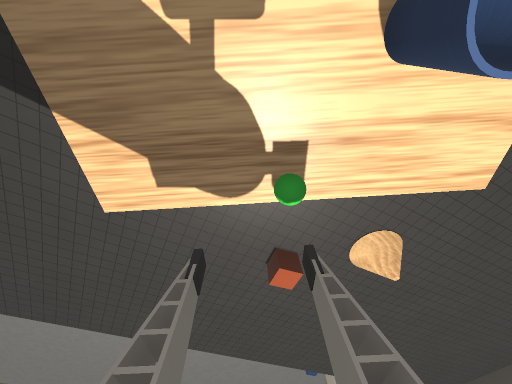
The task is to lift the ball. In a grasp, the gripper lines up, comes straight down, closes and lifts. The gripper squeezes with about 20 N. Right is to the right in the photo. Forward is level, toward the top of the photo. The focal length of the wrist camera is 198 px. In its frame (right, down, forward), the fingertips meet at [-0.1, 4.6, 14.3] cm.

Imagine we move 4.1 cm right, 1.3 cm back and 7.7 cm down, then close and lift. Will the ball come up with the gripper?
No

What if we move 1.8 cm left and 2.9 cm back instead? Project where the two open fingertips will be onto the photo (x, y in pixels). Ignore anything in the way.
[185, 284] and [275, 280]

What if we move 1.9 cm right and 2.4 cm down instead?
[233, 234] and [318, 231]

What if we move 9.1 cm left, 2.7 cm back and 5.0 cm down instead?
[125, 239] and [197, 236]

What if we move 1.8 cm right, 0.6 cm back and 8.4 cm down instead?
[236, 201] and [300, 199]

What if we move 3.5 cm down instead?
[212, 226] and [293, 223]

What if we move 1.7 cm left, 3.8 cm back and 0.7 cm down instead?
[192, 282] and [276, 279]

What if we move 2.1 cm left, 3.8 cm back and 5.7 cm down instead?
[200, 240] and [266, 238]
